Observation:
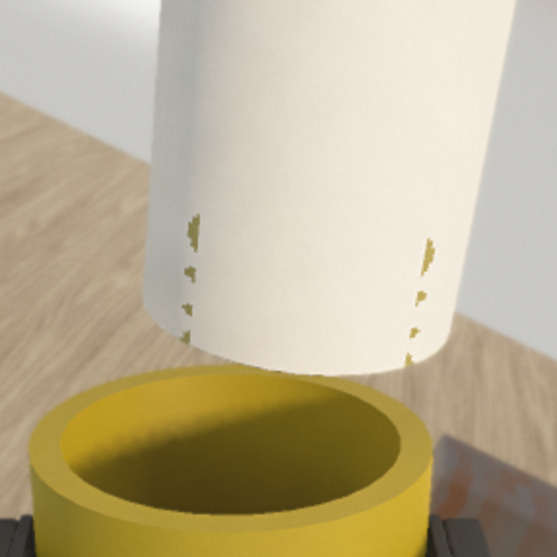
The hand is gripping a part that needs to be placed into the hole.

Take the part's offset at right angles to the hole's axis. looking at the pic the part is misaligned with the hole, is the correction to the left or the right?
to the left
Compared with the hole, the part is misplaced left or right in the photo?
Right
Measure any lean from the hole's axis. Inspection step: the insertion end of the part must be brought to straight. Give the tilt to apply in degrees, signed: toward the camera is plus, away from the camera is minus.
5°
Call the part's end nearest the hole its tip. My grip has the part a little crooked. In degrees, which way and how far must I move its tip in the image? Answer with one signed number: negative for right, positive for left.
-6°
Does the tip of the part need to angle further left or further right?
Further right
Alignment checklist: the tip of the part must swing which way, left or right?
right
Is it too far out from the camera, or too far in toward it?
Too far out from the camera, 9.5 mm.
